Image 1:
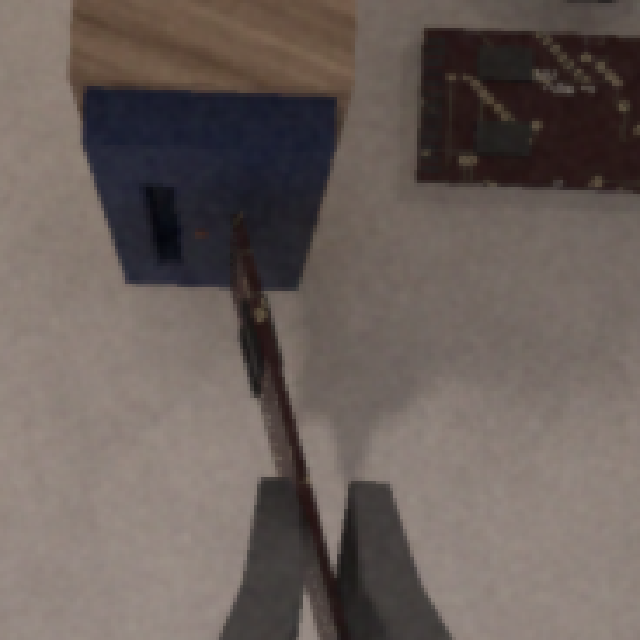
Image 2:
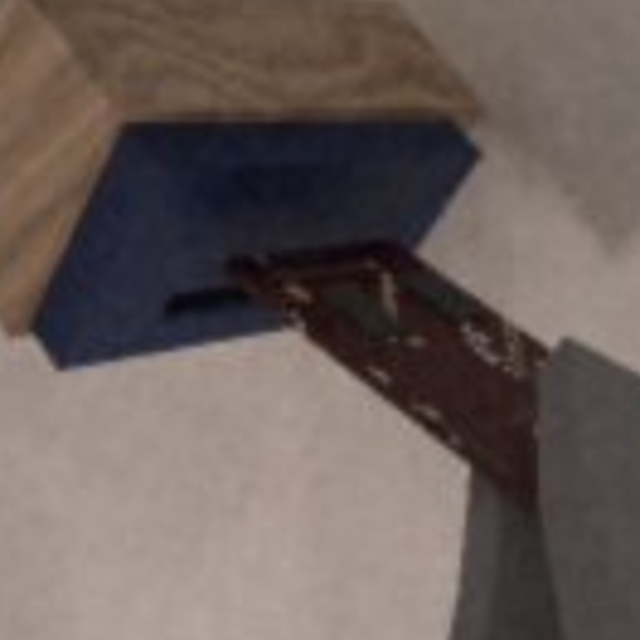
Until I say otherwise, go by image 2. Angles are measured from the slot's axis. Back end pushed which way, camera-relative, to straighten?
Away from the camera.

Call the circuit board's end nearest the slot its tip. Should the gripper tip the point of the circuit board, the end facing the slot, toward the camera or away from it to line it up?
Toward the camera

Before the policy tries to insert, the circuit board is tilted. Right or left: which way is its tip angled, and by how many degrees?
Left, 12.5 degrees

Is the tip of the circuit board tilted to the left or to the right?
The tip is tilted to the left.

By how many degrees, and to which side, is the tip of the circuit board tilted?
12.5° to the left

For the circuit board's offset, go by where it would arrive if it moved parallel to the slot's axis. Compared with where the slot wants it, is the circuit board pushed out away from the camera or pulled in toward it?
Pulled in

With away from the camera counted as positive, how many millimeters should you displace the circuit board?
7.6 mm

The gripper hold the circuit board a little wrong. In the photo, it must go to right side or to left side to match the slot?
Left side
